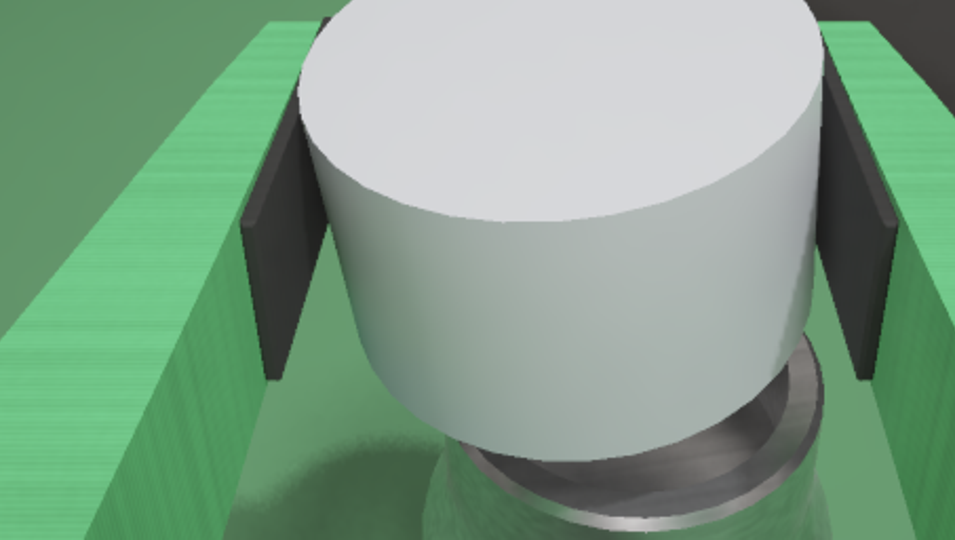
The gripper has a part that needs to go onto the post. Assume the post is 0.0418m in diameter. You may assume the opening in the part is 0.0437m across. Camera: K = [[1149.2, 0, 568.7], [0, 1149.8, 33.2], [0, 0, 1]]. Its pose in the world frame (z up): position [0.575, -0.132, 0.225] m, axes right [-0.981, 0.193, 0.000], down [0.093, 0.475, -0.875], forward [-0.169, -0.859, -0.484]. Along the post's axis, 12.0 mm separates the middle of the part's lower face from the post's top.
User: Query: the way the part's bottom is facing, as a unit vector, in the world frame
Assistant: [-0.10, -0.05, -0.99]

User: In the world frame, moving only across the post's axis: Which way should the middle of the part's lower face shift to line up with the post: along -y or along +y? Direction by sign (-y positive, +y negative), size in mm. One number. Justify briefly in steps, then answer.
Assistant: Move right ≈ 5.5 mm, along [-0.97, 0.24, 0.00]
Move to the far side ≈ -1.1 mm, along [-0.24, -0.97, 0.00]
y: 5.5 × 0.24 + -1.1 × -0.97 = 2.4 mm
Answer: -2.4

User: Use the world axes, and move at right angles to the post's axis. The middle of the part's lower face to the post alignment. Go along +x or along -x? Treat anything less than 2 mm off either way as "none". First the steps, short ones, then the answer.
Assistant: Move right ≈ 5.5 mm, along [-0.97, 0.24, 0.00]
Move to the far side ≈ -1.1 mm, along [-0.24, -0.97, 0.00]
x: 5.5 × -0.97 + -1.1 × -0.24 = -5.1 mm
Answer: -x

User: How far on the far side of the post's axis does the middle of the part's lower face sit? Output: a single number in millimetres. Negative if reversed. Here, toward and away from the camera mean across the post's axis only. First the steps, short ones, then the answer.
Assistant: Bottom at [582, 269], post at [631, 362]
Gap along the axis ≈ 12.0 mm
Pushed straight on, it lands at [581, 353]
Its miss has a component of 7.2 px to the far side
Scale that way ≈ 6.64 px/mm
Offset = 7.2 / 6.64 = 1.1 mm
Answer: 1.1

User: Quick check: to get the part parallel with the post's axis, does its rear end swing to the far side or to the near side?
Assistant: far side

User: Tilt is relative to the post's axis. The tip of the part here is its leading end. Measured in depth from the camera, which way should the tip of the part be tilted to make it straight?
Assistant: Toward the camera

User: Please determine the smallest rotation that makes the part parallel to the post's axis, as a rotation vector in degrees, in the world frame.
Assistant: [3, -5, 0]

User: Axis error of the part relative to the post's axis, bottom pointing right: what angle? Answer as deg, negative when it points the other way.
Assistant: 5

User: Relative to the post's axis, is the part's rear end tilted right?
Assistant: no

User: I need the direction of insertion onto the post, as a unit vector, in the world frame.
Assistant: [0.00, 0.00, -1.00]

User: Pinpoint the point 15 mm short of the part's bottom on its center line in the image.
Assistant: [570, 158]

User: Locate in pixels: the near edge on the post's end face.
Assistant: [632, 517]

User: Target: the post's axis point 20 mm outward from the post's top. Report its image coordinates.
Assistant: [636, 216]

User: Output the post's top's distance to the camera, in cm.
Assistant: 13.1 cm

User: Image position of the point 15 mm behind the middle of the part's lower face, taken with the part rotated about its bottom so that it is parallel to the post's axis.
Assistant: [583, 152]
